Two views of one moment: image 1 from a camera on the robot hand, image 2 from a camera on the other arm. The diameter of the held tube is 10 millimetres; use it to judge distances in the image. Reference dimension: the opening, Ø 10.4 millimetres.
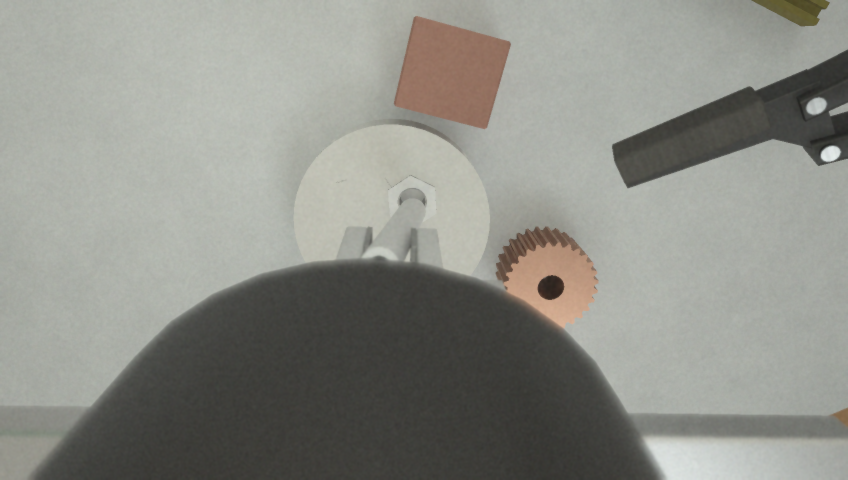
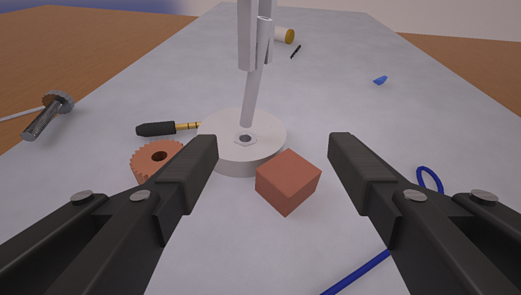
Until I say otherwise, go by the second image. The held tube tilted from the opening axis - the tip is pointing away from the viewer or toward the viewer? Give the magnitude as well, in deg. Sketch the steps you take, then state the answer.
If it were straight, the held tube would be seen about 54° from end-on
It's seen about 57° from end-on
Its rear end leans 57 - 54 = 3° away from the viewer, so its tip points toward the viewer
Final answer: Toward, 3°
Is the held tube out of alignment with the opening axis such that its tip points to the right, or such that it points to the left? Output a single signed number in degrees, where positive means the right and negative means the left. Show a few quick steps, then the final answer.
Tip at (245, 124)
50 mm back along its center line: (256, 62)
If it were straight, that would be at (246, 62)
The difference has a component of 10.6 px to the right
At about 1.51 px/mm, that's 10.6 / 1.51 = 7.0 mm
Its rear end leans asin(7.0 / 50) = 8° that way, so its tip points to the left
Final answer: -8
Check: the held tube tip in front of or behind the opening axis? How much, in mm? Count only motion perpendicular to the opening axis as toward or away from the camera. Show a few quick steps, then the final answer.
The second image: tip at (245, 124), opening at (245, 137)
The first image: tip at (412, 211), opening at (412, 202)
Let g be the gap along the axis, d the offset away from the second image's camera, and s the offset to the right in the second image
s ≈ 0.0 mm
In the second image it looks 10.7 mm out along the axis: 0.78 g + 0.63 d = 10.7
In the first image it looks 0.0 mm across the axis (right is positive): -0.82 d - 0.57 s = 0.0
Solving: g = 13.7 mm, d = 0.0 mm
Final answer: 0.0 mm
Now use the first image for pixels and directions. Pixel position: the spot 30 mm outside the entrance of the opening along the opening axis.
(412, 224)
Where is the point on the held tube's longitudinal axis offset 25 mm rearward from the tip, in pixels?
(404, 224)
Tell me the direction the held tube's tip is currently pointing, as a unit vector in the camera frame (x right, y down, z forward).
[0.09, -0.23, 0.97]
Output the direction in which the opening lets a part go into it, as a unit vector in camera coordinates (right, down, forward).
[-0.03, -0.32, 0.95]
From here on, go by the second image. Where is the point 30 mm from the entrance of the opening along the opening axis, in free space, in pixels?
(245, 107)
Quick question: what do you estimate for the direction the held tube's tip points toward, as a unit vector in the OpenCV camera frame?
[-0.19, 0.76, 0.62]
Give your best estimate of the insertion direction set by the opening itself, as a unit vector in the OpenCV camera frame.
[-0.05, 0.75, 0.66]
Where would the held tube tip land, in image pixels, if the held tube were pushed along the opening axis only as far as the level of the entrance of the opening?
(245, 137)
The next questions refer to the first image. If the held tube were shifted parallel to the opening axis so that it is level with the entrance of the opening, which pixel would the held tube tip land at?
(412, 202)
